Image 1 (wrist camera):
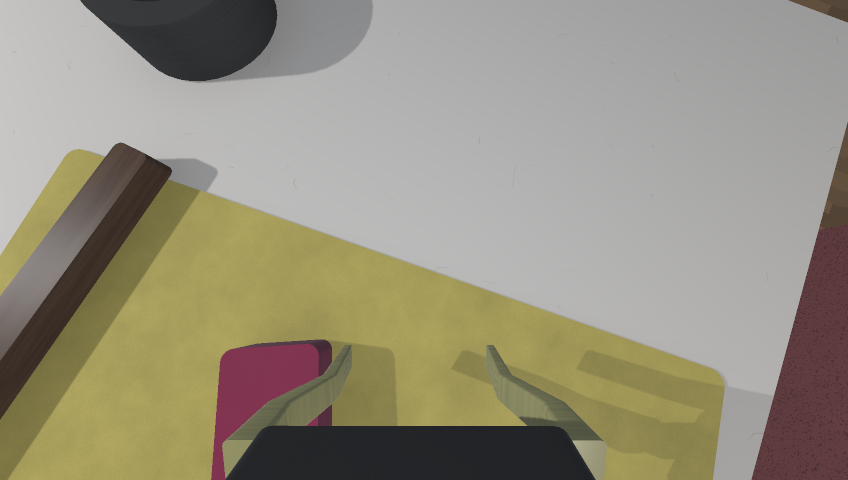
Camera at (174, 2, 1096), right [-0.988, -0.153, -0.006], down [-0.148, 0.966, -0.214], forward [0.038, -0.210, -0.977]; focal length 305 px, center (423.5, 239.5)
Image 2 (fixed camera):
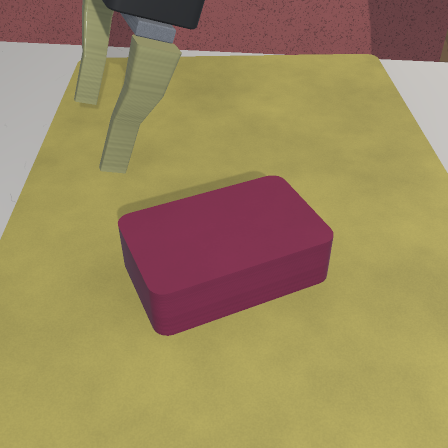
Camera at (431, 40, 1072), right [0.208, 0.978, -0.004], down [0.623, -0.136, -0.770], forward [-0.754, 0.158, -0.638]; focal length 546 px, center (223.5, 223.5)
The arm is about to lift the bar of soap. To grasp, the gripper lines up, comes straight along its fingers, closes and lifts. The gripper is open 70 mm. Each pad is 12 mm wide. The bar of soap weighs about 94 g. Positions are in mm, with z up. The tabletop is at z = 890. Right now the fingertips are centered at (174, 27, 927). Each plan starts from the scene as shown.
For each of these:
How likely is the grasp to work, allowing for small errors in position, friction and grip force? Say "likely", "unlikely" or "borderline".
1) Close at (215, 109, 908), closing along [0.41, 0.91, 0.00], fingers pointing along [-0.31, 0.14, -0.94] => unlikely
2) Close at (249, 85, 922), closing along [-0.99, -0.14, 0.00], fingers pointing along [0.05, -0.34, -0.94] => unlikely
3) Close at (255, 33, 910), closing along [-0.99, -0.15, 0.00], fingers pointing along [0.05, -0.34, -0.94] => borderline
